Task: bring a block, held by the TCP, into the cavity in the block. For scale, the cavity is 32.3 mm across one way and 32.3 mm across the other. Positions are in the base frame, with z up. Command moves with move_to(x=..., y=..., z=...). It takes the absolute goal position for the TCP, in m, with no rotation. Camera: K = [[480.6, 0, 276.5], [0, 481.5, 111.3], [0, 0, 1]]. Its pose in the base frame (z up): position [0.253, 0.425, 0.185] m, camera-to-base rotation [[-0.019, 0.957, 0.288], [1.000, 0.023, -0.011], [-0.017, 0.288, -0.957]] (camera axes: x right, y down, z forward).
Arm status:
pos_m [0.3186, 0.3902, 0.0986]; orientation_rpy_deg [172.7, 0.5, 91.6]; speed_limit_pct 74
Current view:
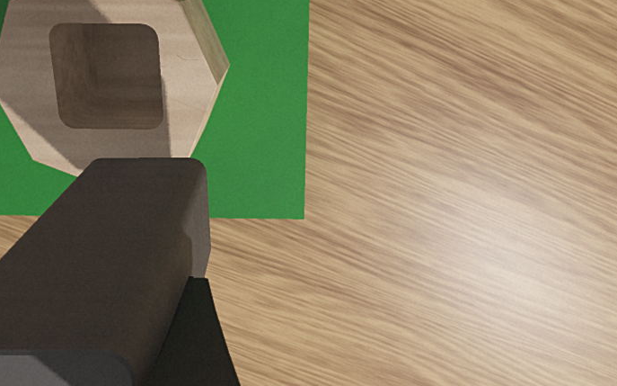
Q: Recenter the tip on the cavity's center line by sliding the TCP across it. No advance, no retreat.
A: move_to(x=0.2872, y=0.3727, z=0.0986)
